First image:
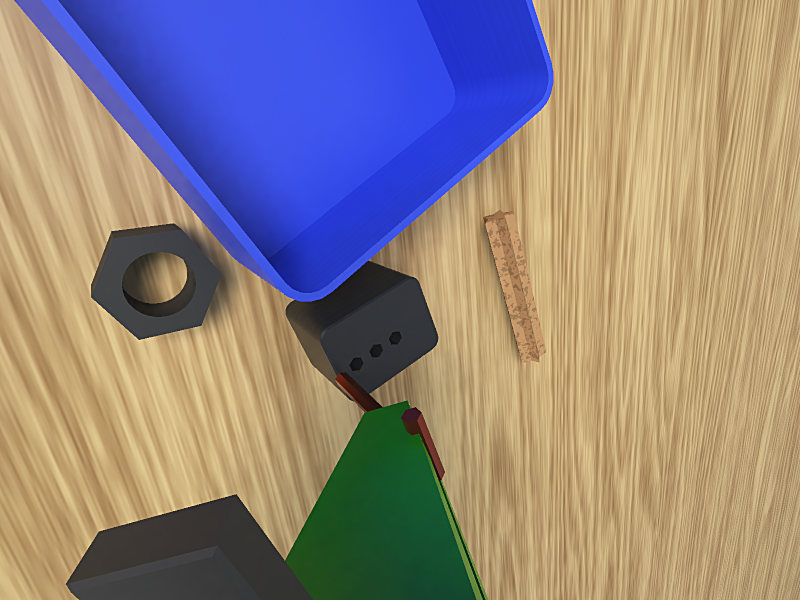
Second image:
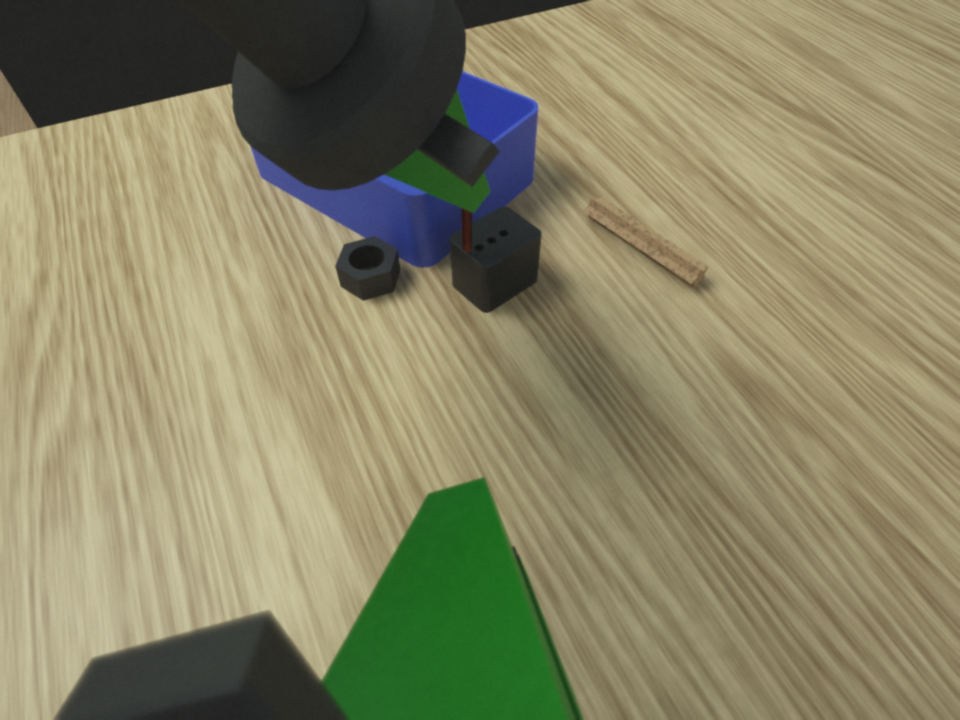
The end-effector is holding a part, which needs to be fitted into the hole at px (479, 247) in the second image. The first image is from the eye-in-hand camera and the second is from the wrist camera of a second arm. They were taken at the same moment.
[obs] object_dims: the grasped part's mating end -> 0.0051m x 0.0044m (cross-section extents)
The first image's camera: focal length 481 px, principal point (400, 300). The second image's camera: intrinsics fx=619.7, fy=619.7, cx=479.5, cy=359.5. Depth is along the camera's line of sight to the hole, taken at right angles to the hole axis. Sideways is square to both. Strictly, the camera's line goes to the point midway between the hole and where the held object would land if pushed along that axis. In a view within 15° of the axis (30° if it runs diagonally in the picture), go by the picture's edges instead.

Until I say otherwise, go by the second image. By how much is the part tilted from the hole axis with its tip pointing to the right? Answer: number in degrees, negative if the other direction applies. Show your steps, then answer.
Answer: Tip at (467, 249)
20 mm back along its center line: (466, 220)
If it were straight, that would be at (466, 219)
The difference has a component of 0.4 px to the right
At about 2.0 px/mm, that's 0.4 / 2.0 = 0.2 mm
Its tail end leans asin(0.2 / 20) = 1° that way, so its tip points to the left
Final answer: -1
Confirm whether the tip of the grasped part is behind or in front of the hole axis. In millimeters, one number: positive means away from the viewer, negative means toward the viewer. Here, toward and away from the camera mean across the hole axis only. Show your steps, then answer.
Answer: The second image: tip at (467, 249), hole at (479, 247)
The first image: tip at (341, 378), hole at (356, 364)
Let g be the gap along the axis, d the offset away from the second image's camera, and s the offset to the right in the second image
s ≈ -6.4 mm
In the second image it looks -0.8 mm out along the axis: 0.74 g + 0.67 d + 0.01 s = -0.8
In the first image it looks -1.2 mm out along the axis: 0.57 g - 0.39 d + 0.72 s = -1.2
Solving: g = 3.0 mm, d = -4.4 mm
Final answer: -4.4
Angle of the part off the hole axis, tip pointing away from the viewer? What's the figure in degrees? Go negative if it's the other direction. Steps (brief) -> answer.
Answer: If it were straight, the part would be seen about 48° from end-on
It's seen about 45° from end-on
Its tail end leans 48 - 45 = 3° toward the viewer, so its tip points away from the viewer
Final answer: 3
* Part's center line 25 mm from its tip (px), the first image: (376, 412)
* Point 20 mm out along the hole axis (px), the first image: (384, 385)
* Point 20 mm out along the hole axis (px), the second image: (479, 218)
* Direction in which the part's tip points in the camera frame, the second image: [0.00, 0.57, 0.82]
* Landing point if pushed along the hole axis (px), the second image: (467, 253)
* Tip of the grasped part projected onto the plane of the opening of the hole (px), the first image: (337, 374)
